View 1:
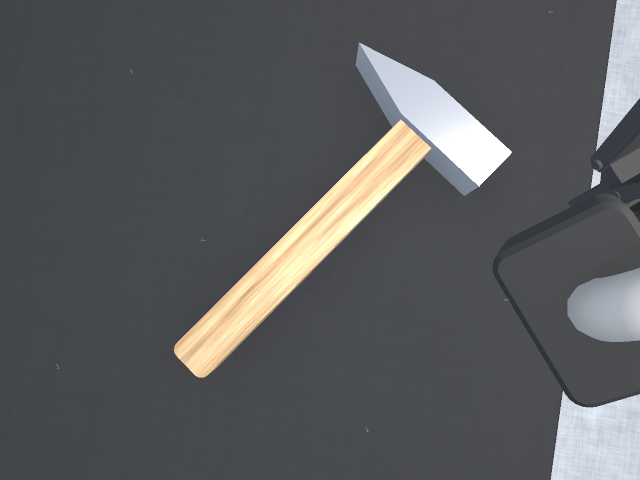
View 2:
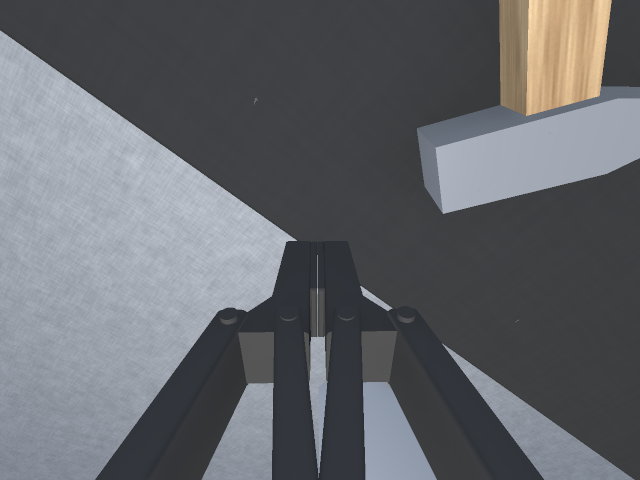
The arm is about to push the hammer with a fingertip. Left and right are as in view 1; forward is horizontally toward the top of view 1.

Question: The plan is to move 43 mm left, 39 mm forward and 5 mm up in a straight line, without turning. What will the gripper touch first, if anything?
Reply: Nothing
